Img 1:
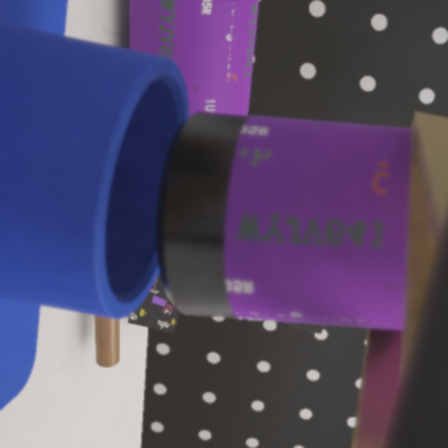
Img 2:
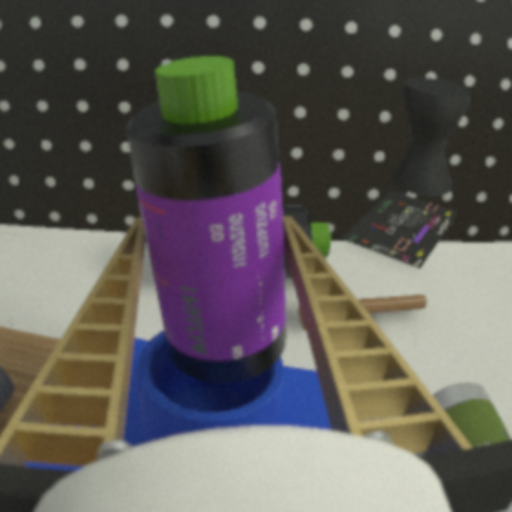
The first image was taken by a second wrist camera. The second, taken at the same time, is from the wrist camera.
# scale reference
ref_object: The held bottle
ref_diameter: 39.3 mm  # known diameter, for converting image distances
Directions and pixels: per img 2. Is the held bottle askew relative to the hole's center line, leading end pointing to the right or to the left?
Right
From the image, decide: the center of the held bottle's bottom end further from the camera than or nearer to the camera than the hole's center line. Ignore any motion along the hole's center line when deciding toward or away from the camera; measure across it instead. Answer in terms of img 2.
Further
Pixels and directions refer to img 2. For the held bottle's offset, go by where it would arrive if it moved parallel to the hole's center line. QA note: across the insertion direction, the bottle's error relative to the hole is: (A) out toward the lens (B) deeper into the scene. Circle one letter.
B
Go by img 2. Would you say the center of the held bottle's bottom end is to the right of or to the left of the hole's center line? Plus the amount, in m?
Right, 0.005 m
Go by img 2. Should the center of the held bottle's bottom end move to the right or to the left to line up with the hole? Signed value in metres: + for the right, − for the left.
-0.005
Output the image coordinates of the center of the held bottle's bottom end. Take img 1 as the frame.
(186, 212)
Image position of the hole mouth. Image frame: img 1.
(150, 189)
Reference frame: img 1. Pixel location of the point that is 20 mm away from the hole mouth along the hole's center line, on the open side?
(258, 210)
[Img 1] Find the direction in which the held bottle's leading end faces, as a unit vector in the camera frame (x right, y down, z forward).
[-1.00, -0.07, -0.04]
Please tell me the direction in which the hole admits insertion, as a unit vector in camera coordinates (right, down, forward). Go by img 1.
[-0.98, -0.19, -0.08]
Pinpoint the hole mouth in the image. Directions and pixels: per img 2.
(211, 364)
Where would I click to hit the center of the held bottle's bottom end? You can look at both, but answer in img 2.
(227, 344)
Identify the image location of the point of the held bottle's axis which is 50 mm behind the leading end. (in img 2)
(212, 213)
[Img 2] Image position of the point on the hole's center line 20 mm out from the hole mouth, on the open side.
(212, 319)
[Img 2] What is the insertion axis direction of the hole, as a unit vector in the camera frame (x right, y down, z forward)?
[0.00, 0.91, 0.42]
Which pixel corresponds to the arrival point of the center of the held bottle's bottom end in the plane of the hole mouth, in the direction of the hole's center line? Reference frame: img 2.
(226, 356)
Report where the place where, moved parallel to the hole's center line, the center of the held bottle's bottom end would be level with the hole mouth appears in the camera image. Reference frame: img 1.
(156, 206)
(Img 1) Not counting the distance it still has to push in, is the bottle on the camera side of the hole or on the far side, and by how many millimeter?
On the far side, 6 mm.
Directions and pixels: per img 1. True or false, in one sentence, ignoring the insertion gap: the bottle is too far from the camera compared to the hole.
True, it is too far from the camera.
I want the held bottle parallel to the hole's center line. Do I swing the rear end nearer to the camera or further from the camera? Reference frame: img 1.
Further
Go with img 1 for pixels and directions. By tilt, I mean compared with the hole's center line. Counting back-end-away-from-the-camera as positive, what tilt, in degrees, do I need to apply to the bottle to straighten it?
3 degrees
